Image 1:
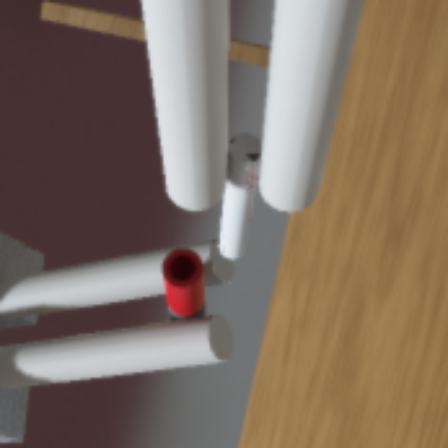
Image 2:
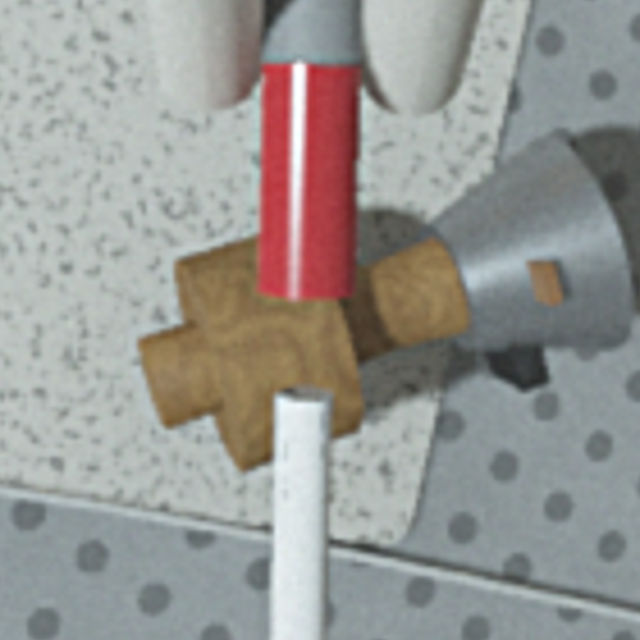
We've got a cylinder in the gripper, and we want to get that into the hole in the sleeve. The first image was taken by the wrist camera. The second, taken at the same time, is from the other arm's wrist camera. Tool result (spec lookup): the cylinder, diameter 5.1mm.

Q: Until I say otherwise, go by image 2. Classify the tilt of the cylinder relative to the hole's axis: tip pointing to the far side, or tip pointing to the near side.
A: near side

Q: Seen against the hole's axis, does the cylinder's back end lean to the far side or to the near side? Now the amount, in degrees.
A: far side, 2 deg

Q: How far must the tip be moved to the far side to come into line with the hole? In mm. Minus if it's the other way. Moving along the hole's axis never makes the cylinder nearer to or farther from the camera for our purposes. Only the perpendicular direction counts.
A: -10.0

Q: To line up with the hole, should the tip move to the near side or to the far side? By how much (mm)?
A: near side, 10.0 mm

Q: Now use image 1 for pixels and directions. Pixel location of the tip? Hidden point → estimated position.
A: (232, 246)

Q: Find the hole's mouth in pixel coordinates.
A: (182, 267)

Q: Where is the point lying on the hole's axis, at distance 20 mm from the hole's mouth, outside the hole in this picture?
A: (178, 228)

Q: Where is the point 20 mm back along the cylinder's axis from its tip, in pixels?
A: (238, 202)

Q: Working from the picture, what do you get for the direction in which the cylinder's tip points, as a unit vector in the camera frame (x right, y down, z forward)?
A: [-0.07, 0.45, 0.89]

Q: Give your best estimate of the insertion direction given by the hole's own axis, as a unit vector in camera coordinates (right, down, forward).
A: [-0.03, 0.45, 0.89]

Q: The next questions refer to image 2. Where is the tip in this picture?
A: (304, 394)

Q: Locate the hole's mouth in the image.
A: (307, 290)

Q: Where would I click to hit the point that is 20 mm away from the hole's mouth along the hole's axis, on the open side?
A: (301, 526)

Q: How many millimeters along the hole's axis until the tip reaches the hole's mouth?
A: 11.3 mm

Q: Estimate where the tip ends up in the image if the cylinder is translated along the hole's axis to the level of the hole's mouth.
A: (307, 271)

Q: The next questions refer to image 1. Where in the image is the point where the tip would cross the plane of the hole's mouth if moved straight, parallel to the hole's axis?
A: (232, 267)
